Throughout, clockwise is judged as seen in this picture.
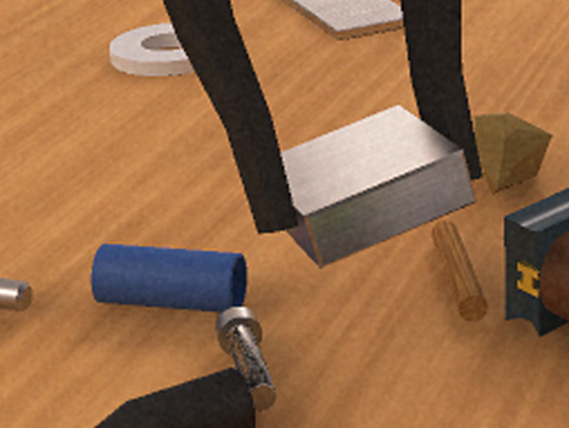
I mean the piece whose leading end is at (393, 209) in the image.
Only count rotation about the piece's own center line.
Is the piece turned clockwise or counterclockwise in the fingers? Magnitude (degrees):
9 degrees counterclockwise
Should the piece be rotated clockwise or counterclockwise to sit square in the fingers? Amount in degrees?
9 degrees clockwise
